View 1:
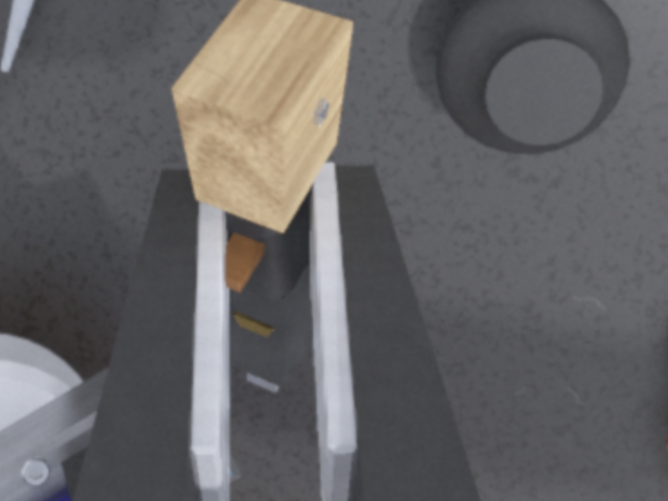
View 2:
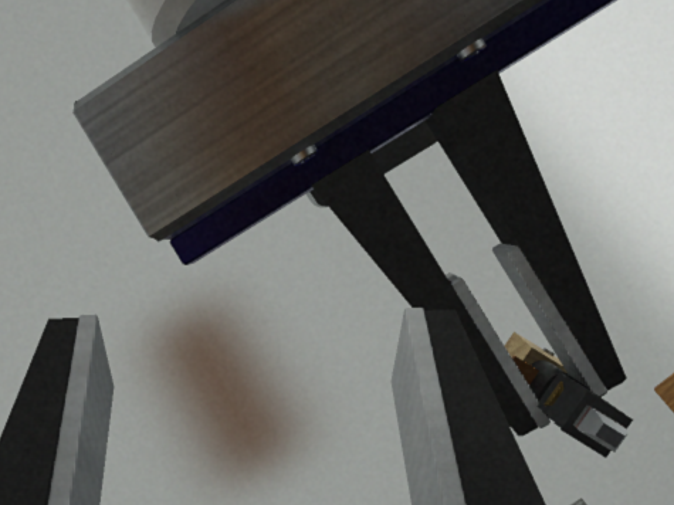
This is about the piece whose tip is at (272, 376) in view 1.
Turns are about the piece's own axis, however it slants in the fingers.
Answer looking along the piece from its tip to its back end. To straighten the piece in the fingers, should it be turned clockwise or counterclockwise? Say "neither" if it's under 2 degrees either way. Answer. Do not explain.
clockwise
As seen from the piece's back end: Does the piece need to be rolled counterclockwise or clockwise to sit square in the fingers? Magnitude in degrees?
counterclockwise, 26.9 degrees
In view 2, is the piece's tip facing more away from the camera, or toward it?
toward
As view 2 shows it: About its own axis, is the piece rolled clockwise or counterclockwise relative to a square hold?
counterclockwise
